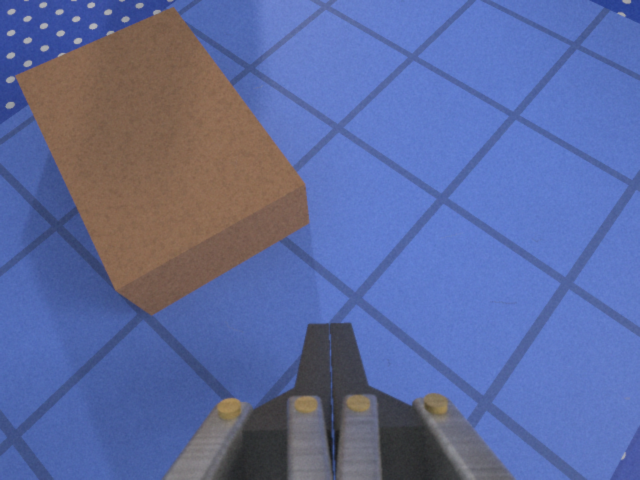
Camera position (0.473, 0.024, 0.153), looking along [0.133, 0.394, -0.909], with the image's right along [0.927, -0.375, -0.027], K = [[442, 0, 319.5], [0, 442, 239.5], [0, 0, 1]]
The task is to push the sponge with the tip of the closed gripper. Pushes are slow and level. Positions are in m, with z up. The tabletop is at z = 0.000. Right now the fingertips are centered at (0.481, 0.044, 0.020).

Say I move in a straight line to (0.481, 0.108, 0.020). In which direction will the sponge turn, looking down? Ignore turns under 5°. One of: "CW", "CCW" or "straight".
CCW
